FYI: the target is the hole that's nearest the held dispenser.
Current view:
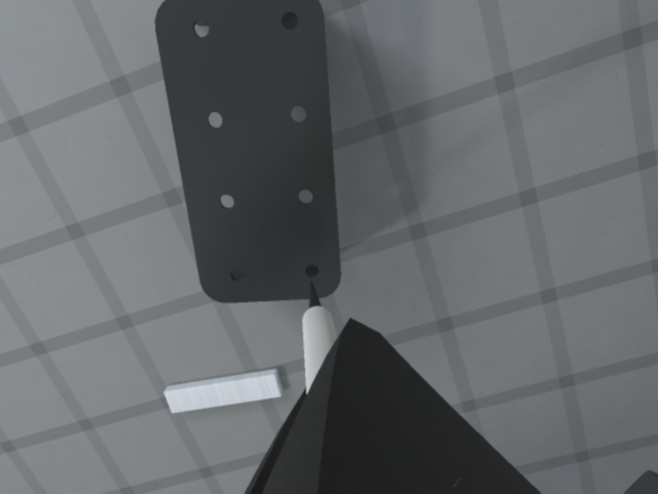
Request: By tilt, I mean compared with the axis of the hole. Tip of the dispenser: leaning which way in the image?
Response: Left
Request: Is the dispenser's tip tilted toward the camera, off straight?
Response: No.
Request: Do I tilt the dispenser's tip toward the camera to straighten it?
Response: Yes.
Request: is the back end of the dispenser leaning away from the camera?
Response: no
